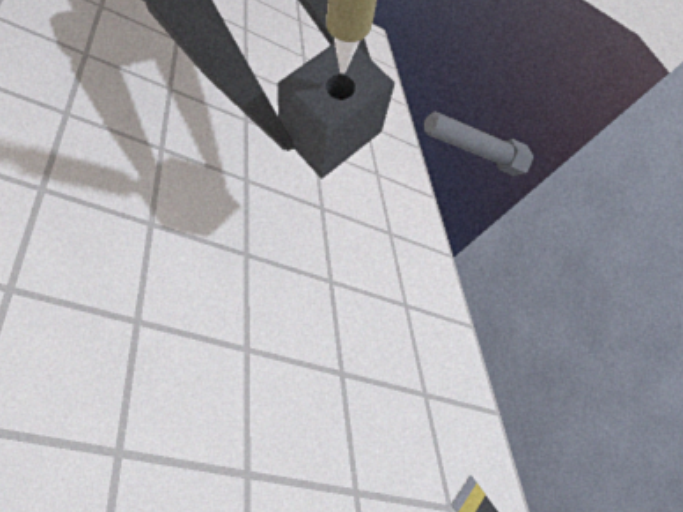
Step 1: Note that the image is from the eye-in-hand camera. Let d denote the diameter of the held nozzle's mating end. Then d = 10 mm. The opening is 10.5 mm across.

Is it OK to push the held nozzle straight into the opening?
Yes. It's lined up and straight, so push it straight in.
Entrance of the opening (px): (340, 86)
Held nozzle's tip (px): (342, 70)
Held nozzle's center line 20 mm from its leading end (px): (347, 37)
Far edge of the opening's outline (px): (342, 74)
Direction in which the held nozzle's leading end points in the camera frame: [-0.03, 0.49, 0.87]
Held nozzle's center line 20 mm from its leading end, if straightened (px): (347, 37)
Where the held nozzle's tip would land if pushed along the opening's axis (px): (340, 86)
